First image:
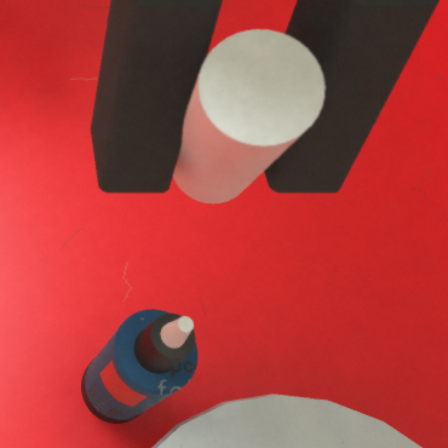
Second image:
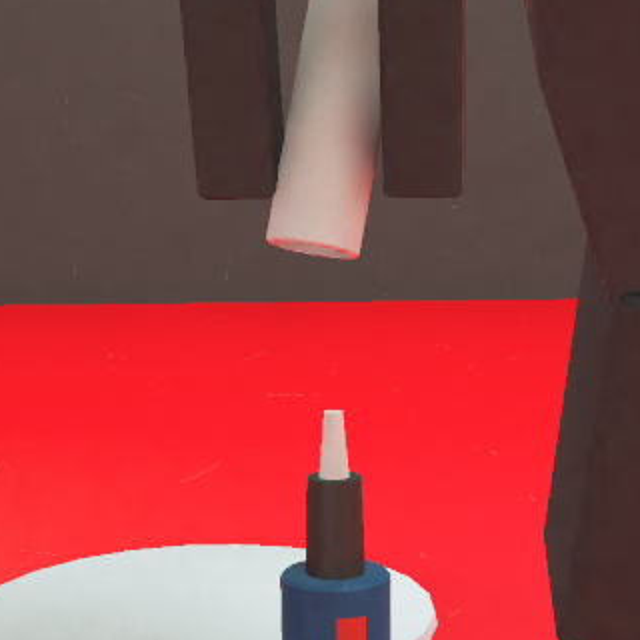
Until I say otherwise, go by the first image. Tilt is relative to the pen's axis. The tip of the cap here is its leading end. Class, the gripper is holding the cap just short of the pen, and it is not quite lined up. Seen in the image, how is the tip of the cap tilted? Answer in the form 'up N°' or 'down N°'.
up 12°
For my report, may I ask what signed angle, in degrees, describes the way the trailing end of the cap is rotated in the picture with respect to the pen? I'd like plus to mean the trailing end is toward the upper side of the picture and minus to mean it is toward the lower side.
-12°
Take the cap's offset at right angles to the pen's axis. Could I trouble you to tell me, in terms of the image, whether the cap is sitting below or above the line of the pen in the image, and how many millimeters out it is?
Above, 18.7 mm
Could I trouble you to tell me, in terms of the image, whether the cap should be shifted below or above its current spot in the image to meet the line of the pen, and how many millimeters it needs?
Below, 18.7 mm
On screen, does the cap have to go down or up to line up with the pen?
Down
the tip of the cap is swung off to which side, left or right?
right
